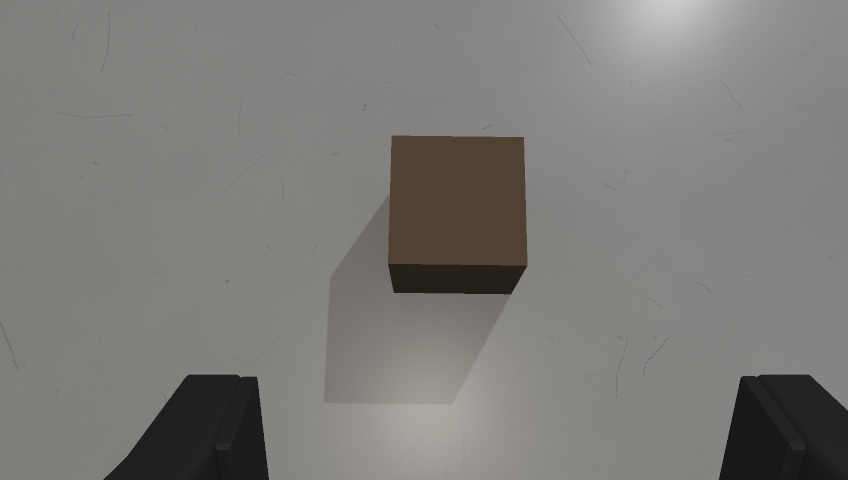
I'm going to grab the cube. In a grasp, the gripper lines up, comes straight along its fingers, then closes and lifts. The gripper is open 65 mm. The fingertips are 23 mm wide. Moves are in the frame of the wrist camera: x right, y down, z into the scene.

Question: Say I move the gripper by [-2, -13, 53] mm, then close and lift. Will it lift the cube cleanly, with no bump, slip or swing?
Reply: No

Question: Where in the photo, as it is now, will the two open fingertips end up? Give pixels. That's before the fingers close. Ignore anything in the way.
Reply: [311, 313] and [612, 313]
